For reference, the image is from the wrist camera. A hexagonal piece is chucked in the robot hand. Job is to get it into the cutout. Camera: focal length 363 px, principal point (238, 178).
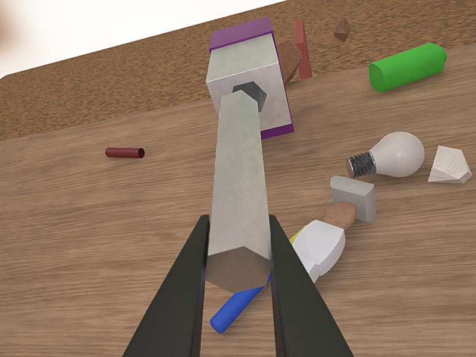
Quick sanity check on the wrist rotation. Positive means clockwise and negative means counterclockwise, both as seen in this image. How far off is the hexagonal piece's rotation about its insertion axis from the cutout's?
-6°

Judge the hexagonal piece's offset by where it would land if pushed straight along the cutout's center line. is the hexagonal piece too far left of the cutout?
yes

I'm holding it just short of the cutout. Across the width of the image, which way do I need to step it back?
To the right.

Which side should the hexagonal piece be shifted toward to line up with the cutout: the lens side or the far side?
the far side

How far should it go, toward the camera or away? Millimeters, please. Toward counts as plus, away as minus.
-4 mm

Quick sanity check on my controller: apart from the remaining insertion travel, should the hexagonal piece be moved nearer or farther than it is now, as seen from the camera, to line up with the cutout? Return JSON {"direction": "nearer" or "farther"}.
{"direction": "farther"}
